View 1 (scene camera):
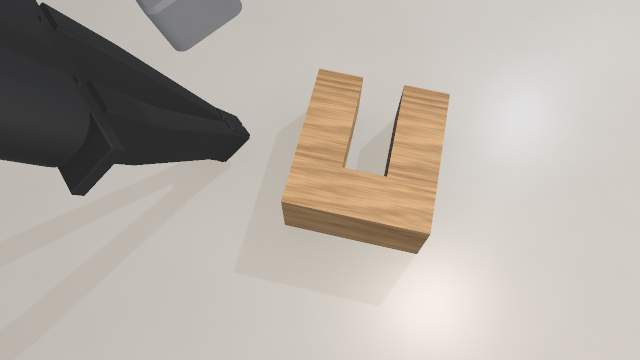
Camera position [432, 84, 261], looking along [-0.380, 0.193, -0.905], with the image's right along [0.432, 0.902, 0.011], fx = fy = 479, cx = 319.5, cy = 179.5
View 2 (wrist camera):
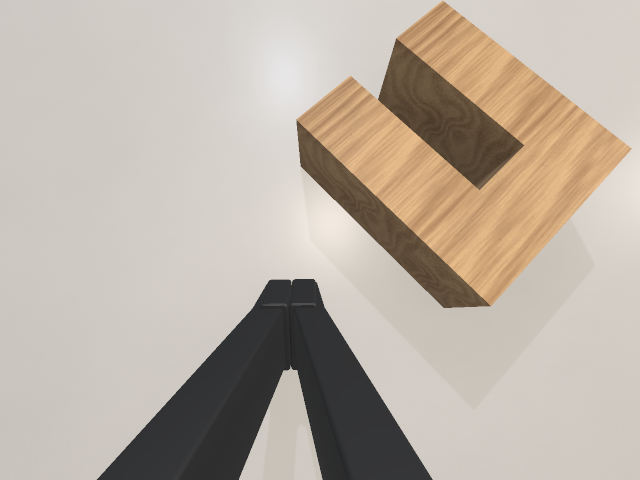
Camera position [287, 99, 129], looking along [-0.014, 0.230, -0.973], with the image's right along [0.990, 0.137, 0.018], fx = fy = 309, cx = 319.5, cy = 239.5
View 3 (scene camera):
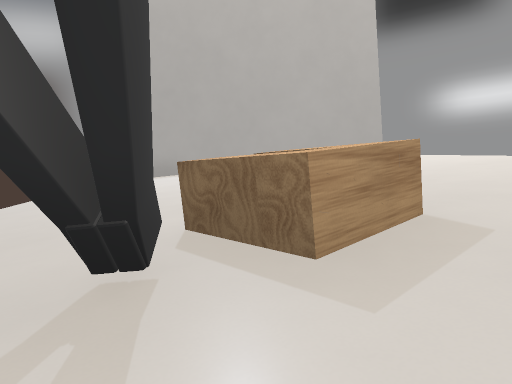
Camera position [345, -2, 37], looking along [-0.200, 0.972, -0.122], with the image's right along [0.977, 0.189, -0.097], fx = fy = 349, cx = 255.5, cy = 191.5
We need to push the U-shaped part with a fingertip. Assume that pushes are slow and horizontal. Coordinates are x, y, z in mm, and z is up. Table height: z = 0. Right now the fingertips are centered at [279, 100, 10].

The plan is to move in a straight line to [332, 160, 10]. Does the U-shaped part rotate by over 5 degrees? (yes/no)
no

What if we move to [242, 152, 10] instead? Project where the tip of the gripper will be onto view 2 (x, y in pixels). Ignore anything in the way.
[225, 169]
